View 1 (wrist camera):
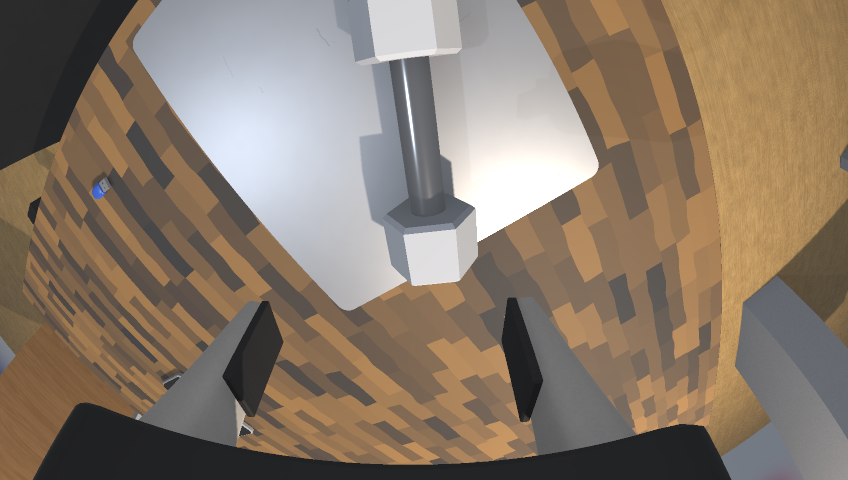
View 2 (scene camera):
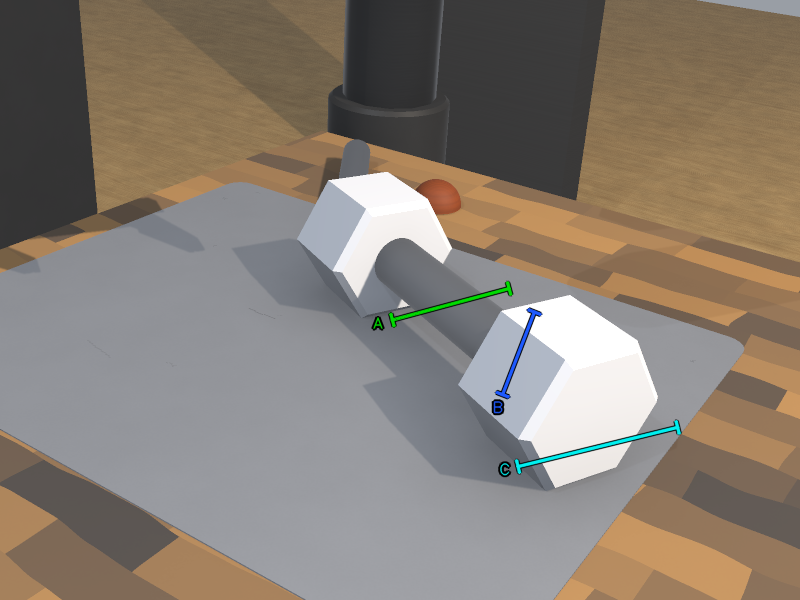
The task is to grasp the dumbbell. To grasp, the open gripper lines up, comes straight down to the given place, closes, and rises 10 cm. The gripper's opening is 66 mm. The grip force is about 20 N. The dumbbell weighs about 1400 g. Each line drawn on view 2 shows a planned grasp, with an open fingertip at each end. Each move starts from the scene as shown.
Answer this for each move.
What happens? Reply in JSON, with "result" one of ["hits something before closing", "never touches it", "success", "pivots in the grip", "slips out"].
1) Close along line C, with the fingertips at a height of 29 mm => {"result": "never touches it"}
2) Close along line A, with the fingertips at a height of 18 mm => {"result": "pivots in the grip"}
